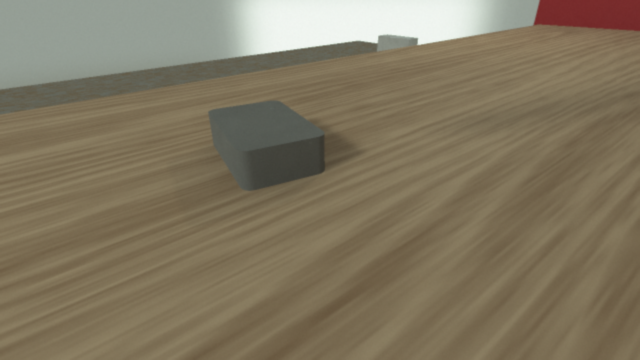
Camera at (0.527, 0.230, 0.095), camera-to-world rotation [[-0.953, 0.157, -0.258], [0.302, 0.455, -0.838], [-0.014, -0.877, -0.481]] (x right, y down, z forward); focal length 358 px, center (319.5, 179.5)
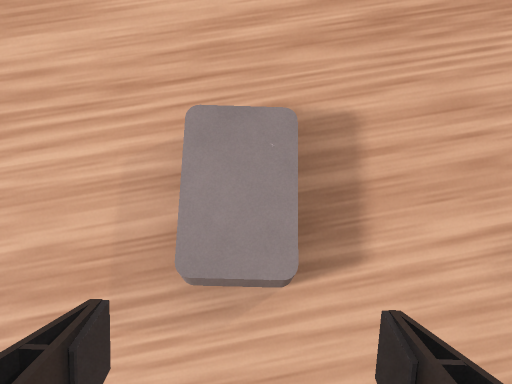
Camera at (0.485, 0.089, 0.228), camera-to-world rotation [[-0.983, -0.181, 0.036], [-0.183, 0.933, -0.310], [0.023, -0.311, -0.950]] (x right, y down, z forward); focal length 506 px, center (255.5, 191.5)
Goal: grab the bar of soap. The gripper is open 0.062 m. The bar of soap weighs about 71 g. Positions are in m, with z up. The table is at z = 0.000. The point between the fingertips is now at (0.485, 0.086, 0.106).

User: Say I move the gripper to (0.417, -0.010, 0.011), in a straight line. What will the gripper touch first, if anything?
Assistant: Nothing
